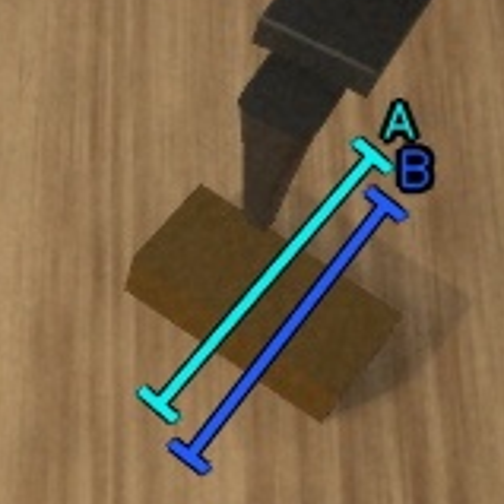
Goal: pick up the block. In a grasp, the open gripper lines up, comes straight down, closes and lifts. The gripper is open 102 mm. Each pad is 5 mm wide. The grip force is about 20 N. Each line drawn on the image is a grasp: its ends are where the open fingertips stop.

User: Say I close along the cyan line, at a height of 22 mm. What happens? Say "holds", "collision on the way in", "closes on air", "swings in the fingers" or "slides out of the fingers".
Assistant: closes on air
